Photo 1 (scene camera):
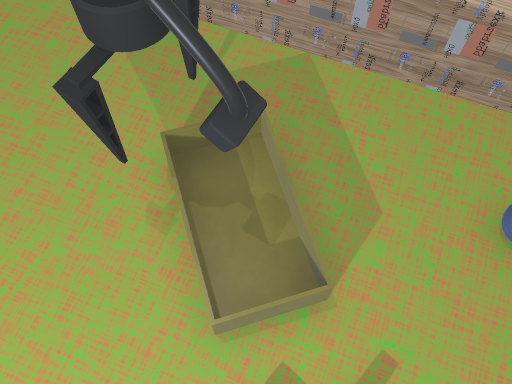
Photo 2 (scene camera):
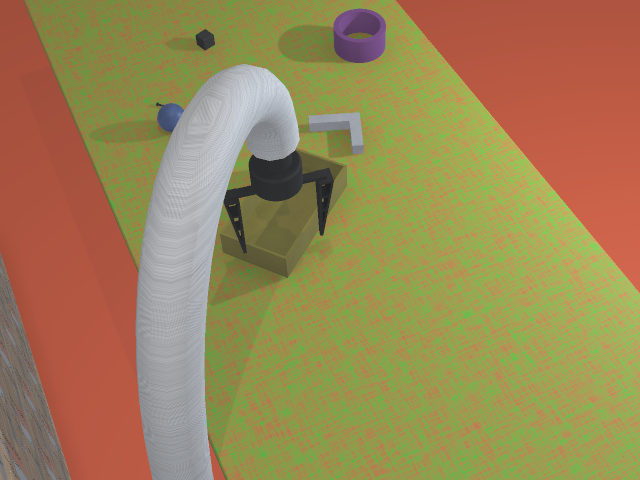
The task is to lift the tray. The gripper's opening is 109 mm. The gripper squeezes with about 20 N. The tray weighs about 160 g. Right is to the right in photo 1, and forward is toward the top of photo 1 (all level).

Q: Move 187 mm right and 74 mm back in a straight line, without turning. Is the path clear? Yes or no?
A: Yes
